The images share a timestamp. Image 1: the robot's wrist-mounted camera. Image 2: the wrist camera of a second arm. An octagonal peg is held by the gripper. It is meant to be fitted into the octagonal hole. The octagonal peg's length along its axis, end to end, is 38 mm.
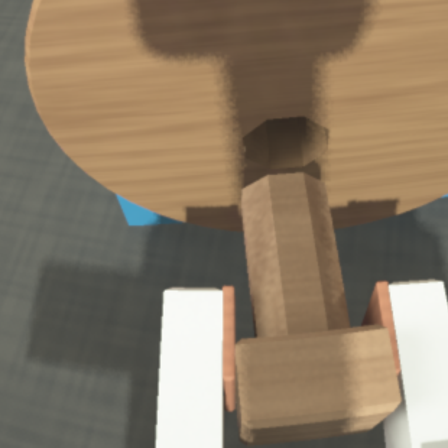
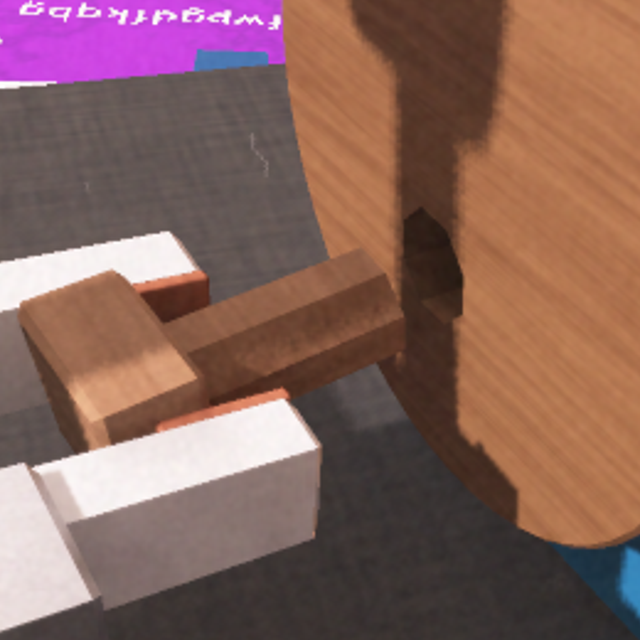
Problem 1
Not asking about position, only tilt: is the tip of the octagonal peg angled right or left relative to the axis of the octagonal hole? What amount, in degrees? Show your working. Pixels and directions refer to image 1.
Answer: Tip at (282, 194)
30 mm back along its center line: (307, 376)
If it were straight, that would be at (300, 373)
The difference has a component of 6.8 px right
At about 7.24 px/mm, that's 6.8 / 7.24 = 0.9 mm
Its rear end leans asin(0.9 / 30) = 2° that way, so its tip points left
Answer: Left, 2 deg
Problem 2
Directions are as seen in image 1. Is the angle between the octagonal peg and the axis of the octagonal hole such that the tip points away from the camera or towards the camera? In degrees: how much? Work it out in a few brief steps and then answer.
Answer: Tip at (282, 194)
30 mm back along its center line: (307, 376)
If it were straight, that would be at (300, 373)
The difference has a component of 4.2 px away from the camera
At about 1.97 px/mm, that's 4.2 / 1.97 = 2.1 mm
Its rear end leans asin(2.1 / 30) = 4° that way, so its tip points towards the camera
Answer: Towards, 4 deg
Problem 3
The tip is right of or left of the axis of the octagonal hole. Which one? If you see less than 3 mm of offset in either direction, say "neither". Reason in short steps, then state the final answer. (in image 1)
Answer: Tip at (282, 194), octagonal hole at (286, 144)
Gap along the axis ≈ 7.4 mm
Pushed straight in, it lands at (278, 157)
Its miss has a component of 9.0 px left
Scale that way ≈ 6.07 px/mm
Offset = 9.0 / 6.07 = 1.5 mm
Answer: neither
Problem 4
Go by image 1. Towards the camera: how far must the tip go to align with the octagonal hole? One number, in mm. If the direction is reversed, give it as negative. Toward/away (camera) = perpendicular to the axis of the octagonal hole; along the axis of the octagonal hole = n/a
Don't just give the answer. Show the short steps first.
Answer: Image 1: tip at (282, 194), octagonal hole at (286, 144)
Image 2: tip at (375, 301), octagonal hole at (432, 267)
Let g be the gap along the axis, d the offset away from image 1's camera, and s the offset to the right in image 1
s ≈ -1.5 mm
In image 1 it looks 8.0 mm out along the axis: 0.81 g + 0.59 d = 8.0
In image 2 it looks 1.9 mm across the axis (down is positive): 0.81 d + 0.59 s = 1.9
Solving: g = 7.4 mm, d = 3.4 mm
Answer: 3.4
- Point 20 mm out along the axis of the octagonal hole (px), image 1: (298, 252)
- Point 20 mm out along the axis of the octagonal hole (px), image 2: (284, 313)
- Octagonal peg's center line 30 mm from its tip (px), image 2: (145, 397)
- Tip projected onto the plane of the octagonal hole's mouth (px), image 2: (426, 285)
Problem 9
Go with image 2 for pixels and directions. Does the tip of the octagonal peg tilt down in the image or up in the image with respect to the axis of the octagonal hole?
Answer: Up
